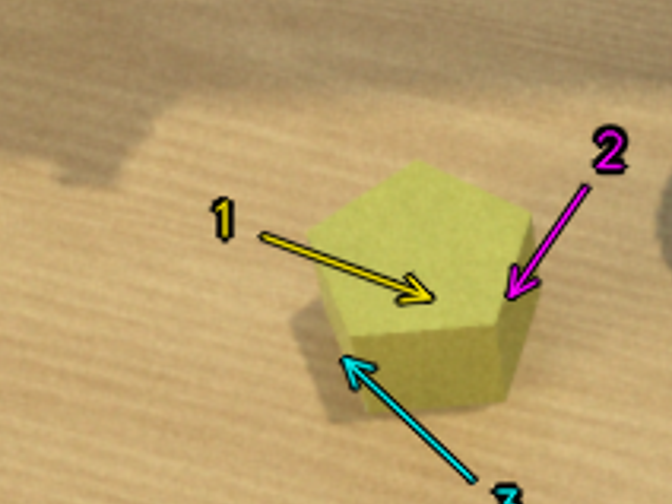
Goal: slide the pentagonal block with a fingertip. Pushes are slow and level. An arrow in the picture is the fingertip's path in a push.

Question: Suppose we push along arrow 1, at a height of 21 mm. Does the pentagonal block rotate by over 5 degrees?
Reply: Yes
